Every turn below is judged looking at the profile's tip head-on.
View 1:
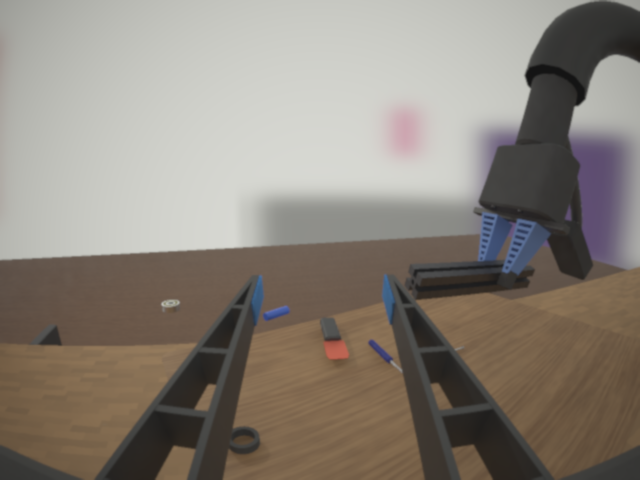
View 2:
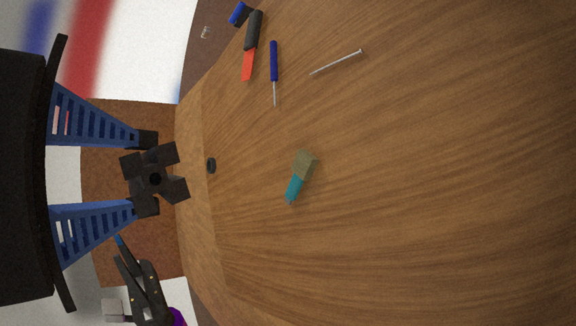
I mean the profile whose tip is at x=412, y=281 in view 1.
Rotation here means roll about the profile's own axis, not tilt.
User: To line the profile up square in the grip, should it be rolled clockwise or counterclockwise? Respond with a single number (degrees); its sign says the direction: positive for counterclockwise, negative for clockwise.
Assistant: 17
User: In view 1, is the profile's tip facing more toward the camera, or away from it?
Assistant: Toward
